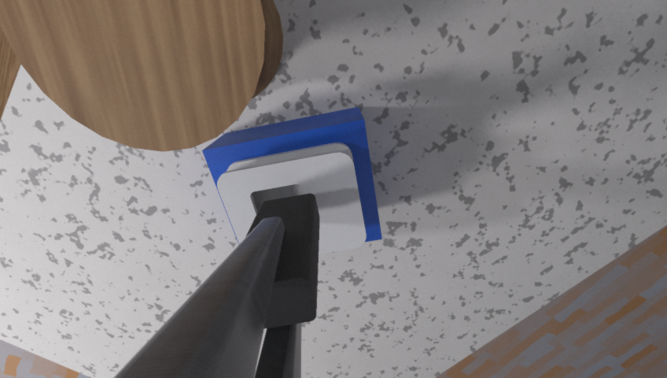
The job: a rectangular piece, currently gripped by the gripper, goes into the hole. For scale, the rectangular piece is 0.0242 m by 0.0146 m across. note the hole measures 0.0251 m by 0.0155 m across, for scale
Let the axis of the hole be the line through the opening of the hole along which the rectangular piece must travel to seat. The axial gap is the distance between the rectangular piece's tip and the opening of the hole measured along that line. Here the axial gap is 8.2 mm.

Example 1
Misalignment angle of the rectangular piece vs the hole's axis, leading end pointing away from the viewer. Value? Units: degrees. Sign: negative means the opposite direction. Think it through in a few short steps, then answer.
If it were straight, the rectangular piece would be seen about 30° from end-on
It's seen about 26° from end-on
Its rear end leans 30 - 26 = 4° toward the viewer, so its leading end points away from the viewer
Answer: 4

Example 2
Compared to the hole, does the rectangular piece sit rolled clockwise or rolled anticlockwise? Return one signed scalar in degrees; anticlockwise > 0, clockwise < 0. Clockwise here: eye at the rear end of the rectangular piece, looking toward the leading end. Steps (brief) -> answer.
Across its leading end, its midline runs from x=264, y=216 to x=317, y=207
Matched to the hole, that would run from x=264, y=217 to x=317, y=207
So it's rolled about 1° clockwise
Answer: -1

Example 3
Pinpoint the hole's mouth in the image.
x=279, y=202

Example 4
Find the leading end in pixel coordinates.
x=290, y=212

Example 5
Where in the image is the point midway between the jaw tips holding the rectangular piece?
x=283, y=254

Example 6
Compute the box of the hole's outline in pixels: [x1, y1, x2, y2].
[248, 183, 309, 221]

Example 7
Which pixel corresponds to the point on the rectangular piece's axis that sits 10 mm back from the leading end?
x=288, y=222

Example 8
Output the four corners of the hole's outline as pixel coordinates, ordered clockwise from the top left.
x=248, y=192, x=301, y=183, x=309, y=212, x=258, y=221

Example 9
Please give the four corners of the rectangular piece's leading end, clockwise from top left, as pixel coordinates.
x=260, y=201, x=314, y=192, x=320, y=222, x=268, y=230

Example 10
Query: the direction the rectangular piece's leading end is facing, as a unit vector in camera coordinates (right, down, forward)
[-0.03, -0.36, 0.93]

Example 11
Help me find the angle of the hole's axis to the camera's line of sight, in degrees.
29

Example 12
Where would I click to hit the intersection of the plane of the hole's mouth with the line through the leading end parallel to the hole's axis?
x=293, y=203

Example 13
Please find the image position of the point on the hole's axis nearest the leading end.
x=276, y=211
